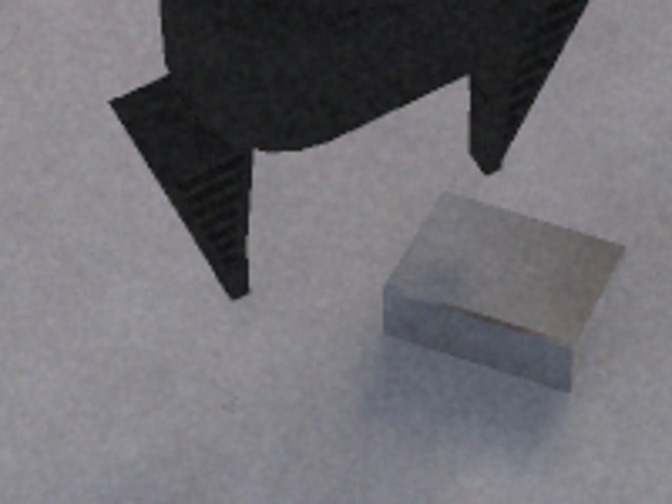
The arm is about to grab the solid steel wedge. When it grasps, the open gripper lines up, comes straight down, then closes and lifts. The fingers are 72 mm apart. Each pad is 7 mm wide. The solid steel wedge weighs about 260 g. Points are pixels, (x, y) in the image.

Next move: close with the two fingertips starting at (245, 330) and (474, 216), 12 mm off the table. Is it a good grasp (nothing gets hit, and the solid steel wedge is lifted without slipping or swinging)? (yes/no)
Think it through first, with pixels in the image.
Way in: clear.
The fingers overlap it by 4 mm from their tips.
They meet a corner or a slope.
That's too steep for friction to hold.
Answer: no
